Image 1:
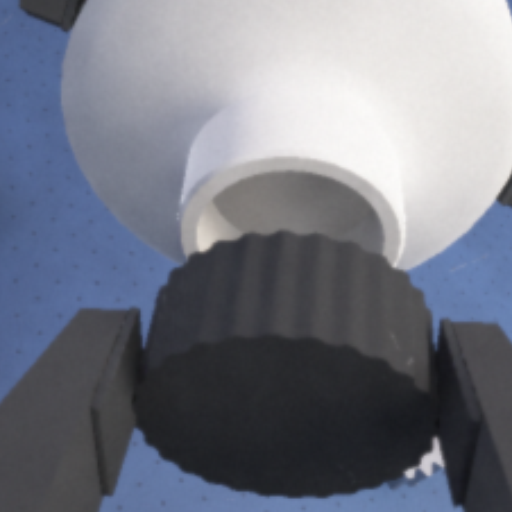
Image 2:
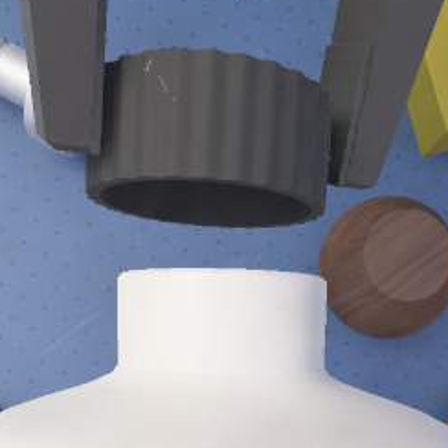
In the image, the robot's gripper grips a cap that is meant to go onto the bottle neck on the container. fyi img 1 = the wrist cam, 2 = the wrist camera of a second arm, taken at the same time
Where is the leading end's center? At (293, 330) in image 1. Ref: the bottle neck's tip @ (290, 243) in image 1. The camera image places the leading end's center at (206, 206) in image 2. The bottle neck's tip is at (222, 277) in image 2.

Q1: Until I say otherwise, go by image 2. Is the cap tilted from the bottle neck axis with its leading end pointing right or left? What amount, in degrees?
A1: left, 2.4 deg

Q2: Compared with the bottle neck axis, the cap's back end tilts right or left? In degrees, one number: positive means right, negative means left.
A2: 2.4

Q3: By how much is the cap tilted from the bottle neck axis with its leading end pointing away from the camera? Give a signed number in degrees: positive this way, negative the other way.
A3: -0.8

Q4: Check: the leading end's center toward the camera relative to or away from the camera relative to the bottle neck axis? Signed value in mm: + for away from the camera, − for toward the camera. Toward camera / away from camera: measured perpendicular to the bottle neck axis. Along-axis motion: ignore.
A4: 5.5

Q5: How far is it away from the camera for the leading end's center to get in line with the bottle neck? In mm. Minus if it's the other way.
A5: -5.5

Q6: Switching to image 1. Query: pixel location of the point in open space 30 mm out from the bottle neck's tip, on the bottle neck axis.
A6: (284, 397)

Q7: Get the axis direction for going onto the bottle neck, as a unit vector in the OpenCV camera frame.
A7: [0.01, -0.76, 0.65]

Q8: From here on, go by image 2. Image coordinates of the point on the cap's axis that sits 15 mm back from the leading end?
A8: (211, 122)

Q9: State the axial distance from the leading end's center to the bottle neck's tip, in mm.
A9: 13.2 mm

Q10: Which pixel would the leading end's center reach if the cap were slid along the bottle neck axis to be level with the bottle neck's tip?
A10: (206, 279)

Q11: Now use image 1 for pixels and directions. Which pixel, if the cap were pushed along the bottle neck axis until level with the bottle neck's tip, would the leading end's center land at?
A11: (295, 270)

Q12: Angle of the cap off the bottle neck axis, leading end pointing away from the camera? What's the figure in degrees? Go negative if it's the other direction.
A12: 0.1
